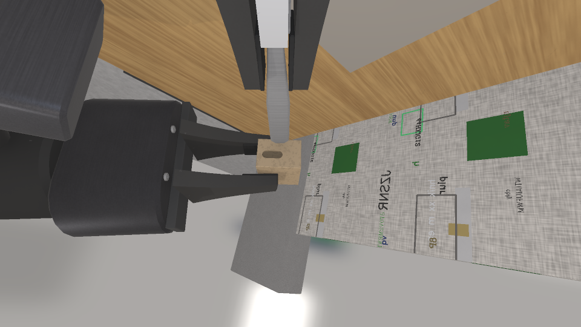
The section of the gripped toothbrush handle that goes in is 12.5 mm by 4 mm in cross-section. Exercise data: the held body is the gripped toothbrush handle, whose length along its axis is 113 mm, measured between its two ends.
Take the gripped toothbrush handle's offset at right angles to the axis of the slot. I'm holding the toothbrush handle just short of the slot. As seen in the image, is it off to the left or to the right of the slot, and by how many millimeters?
To the right, 6 mm
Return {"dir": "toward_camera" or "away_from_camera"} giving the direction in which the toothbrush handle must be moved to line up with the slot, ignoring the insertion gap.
{"dir": "toward_camera"}
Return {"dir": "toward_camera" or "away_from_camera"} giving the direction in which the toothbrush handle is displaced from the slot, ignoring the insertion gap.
{"dir": "away_from_camera"}
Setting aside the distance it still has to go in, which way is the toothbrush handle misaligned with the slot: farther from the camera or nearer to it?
Farther
